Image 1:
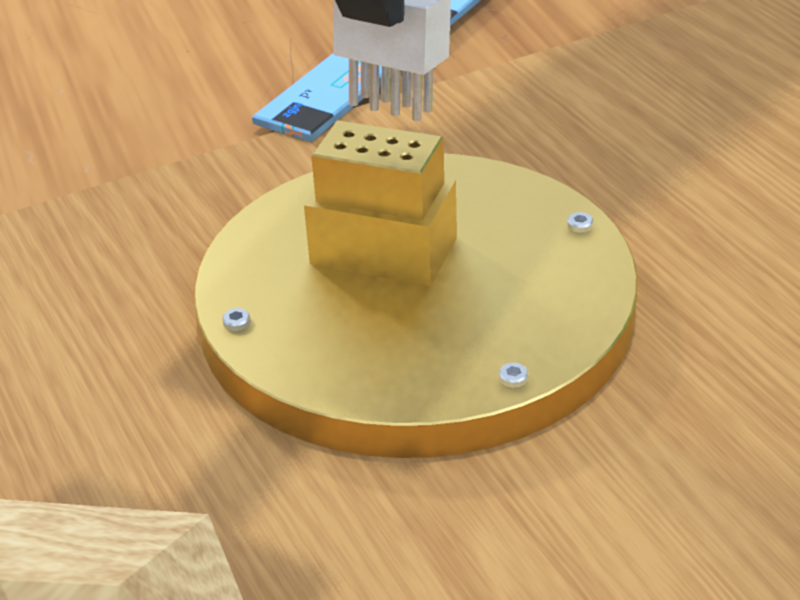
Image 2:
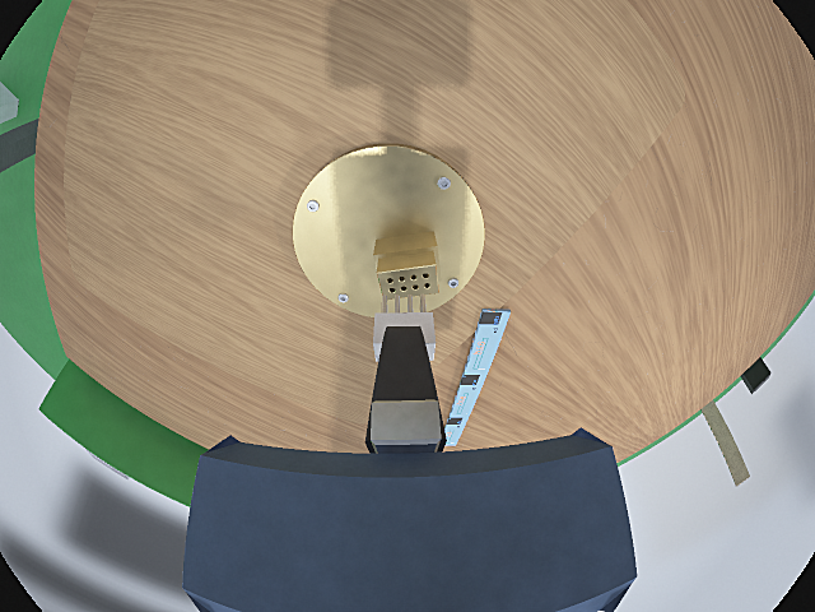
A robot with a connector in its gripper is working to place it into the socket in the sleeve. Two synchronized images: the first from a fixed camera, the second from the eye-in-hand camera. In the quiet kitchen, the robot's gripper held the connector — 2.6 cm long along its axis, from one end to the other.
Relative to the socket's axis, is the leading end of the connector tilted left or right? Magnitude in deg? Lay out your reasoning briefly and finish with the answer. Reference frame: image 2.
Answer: Leading end at (403, 300)
10 mm back along its center line: (403, 319)
If it were straight, that would be at (403, 316)
The difference has a component of 0.2 px right
At about 2.6 px/mm, that's 0.2 / 2.6 = 0.1 mm
Its back end leans asin(0.1 / 10) = 1° that way, so its leading end points left
Answer: 1° left

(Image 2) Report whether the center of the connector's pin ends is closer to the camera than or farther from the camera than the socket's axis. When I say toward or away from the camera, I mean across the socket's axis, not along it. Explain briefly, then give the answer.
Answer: Image 2: leading end at (403, 300), socket at (408, 283)
Image 1: leading end at (390, 107), socket at (377, 144)
Let g be the gap along the axis, d the offset away from image 2's camera, and s the offset to the right in image 2
s ≈ -2.4 mm
In image 2 it looks 6.8 mm out along the axis: 0.57 g + 0.82 d + 0.01 s = 6.8
In image 1 it looks 7.8 mm out along the axis: 0.85 g + 0.46 d + 0.27 s = 7.8
Solving: g = 8.7 mm, d = 2.3 mm
Answer: Farther

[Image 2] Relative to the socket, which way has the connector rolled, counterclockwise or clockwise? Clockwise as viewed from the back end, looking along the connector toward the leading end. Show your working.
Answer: Across its leading end, its midline runs from (383, 300) to (423, 300)
Matched to the socket, that would run from (383, 302) to (423, 297)
So it's rolled about 8° clockwise
Answer: Clockwise

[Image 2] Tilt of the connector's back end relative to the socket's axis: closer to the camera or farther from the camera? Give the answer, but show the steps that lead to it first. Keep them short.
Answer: Leading end at (403, 300)
10 mm back along its center line: (403, 319)
If it were straight, that would be at (403, 316)
The difference has a component of 2.8 px farther from the camera
At about 1.96 px/mm, that's 2.8 / 1.96 = 1.4 mm
Its back end leans asin(1.4 / 10) = 8° that way, so its leading end points closer to the camera
Answer: Farther

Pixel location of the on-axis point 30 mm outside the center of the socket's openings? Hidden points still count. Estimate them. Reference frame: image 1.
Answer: (370, 19)

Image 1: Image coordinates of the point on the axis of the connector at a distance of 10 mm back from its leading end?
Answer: (391, 63)

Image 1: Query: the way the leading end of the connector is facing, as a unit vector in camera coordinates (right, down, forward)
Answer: [-0.02, 0.86, 0.52]

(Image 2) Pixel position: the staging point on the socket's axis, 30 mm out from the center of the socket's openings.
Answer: (410, 332)

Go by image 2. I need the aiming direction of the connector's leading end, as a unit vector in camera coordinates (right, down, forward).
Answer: [-0.02, -0.73, 0.68]

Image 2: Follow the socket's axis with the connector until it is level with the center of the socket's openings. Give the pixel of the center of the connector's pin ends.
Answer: (403, 288)

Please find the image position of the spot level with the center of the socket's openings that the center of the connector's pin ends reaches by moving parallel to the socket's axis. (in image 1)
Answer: (392, 141)
